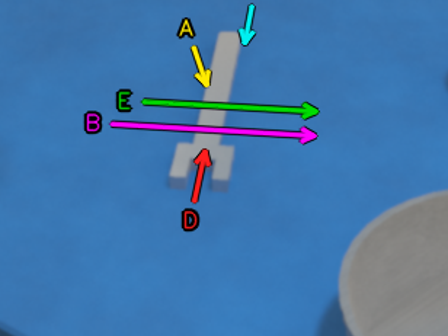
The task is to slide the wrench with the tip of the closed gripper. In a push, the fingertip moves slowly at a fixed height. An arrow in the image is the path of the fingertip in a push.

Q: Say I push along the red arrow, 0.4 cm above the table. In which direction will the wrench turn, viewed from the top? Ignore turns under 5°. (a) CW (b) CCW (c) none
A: c
